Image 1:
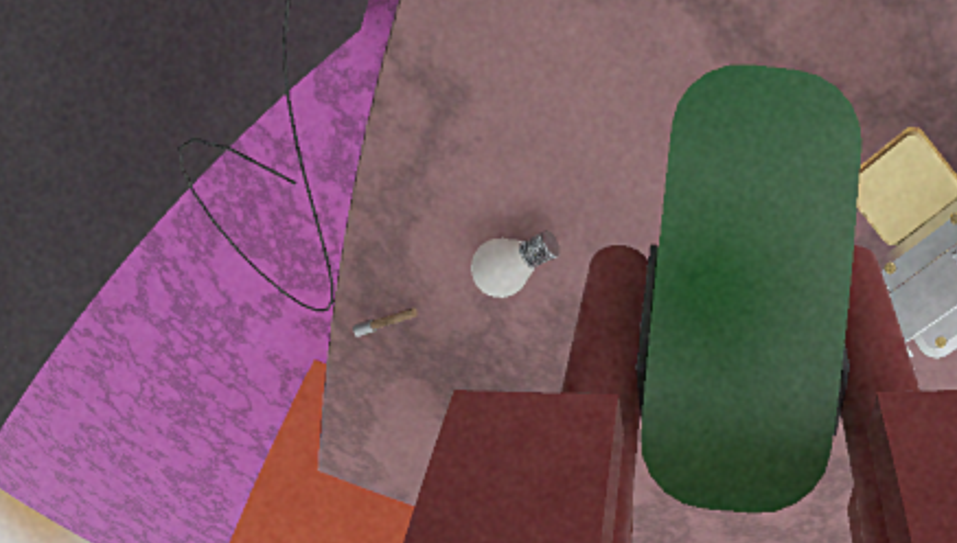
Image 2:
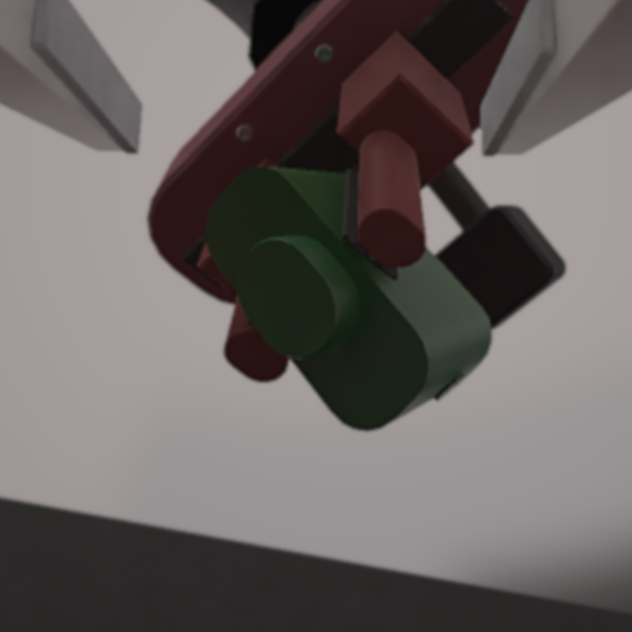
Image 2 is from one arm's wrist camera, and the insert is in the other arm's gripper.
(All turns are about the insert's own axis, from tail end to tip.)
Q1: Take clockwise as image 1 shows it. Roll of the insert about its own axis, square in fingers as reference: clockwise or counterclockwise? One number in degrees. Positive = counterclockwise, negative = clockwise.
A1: -6
